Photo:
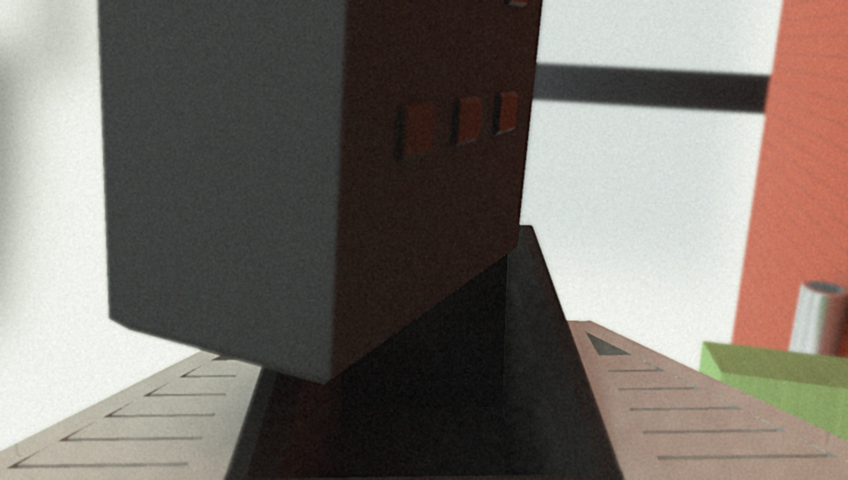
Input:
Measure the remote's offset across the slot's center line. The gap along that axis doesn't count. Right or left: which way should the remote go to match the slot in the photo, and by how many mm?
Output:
Right, 7 mm
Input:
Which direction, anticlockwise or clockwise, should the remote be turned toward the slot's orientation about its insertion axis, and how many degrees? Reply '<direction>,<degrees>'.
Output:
anticlockwise,25
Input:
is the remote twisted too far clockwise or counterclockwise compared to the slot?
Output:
clockwise
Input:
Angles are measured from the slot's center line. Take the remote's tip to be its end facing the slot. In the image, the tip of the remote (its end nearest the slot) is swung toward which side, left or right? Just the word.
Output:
left
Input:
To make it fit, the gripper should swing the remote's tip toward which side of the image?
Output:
Right
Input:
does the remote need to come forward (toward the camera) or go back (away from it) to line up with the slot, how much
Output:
back, 3 mm
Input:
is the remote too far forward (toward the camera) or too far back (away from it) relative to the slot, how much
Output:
too far forward, 3 mm
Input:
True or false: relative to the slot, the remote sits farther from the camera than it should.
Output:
False
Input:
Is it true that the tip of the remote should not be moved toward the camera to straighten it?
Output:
Yes
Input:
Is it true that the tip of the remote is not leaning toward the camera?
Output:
No
